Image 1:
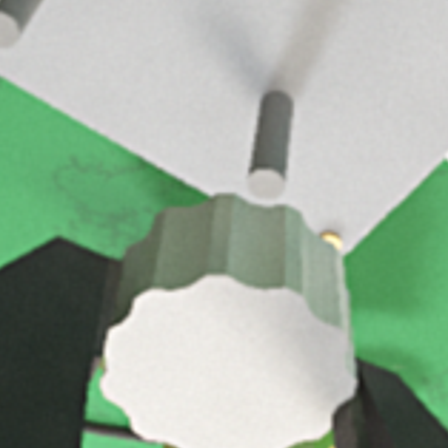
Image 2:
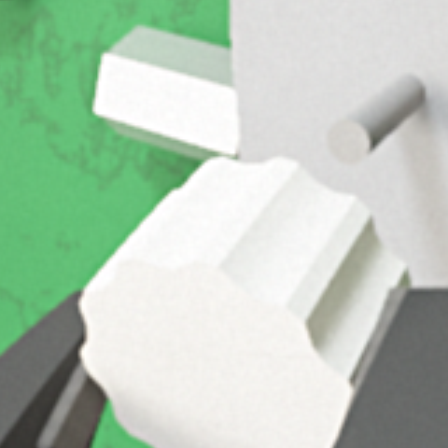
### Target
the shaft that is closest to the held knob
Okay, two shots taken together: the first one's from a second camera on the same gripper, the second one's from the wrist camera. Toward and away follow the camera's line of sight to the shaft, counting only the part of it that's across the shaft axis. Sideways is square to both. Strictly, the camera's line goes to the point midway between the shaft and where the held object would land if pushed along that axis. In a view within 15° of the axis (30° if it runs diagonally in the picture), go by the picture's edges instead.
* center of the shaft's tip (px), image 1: x=265, y=185
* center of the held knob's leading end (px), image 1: x=233, y=289
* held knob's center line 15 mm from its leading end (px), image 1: x=227, y=366
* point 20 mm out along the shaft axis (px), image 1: x=253, y=269
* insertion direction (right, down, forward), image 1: [0.12, -0.59, 0.80]
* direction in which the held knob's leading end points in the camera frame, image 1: [0.05, -0.49, 0.87]
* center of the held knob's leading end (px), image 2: x=281, y=283
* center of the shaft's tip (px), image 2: x=347, y=142
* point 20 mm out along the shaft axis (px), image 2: x=281, y=200
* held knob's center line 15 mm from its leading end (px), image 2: x=221, y=377
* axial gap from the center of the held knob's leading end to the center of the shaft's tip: 30.8 mm
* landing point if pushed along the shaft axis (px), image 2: x=381, y=176
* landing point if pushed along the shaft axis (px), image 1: x=255, y=153
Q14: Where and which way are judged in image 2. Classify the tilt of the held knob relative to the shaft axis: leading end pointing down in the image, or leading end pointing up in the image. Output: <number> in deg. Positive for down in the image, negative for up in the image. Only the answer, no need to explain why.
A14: -6
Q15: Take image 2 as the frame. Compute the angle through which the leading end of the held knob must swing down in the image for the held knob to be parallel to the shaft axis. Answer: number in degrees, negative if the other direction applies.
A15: 6
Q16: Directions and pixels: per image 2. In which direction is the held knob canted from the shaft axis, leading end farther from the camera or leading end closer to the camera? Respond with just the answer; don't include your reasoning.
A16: closer
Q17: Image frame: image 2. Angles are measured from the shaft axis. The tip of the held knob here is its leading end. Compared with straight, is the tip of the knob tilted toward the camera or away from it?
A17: The tip is tilted 5° toward the camera.
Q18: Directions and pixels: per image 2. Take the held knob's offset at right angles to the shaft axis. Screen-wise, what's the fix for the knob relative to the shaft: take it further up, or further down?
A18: Take it further up on the screen.
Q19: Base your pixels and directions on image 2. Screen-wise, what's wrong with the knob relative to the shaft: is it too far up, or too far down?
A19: It's too far down on the screen.
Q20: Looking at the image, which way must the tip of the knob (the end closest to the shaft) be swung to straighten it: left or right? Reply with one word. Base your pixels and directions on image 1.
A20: right
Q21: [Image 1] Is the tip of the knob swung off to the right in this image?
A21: No.
